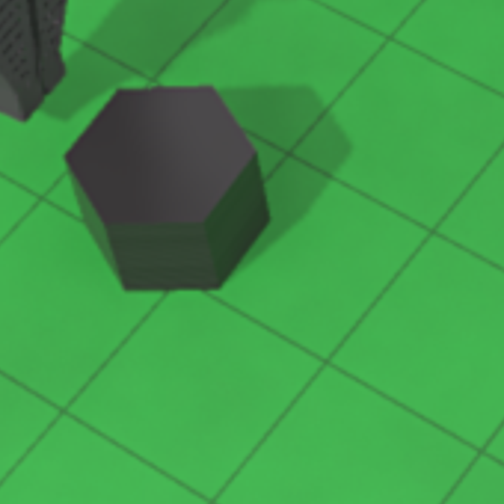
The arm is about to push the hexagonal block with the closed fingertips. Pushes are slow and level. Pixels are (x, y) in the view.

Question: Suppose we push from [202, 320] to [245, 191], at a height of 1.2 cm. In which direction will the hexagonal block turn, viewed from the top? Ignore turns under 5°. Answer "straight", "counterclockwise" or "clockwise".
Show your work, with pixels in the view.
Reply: In the view, it goes mostly up.
The center of mass is at [168, 188]. Projected to the push's height, it's at [171, 197].
The push's line passes right of the center of mass.
Pushing up, right of the center of mass, turns it counterclockwise.
Answer: counterclockwise
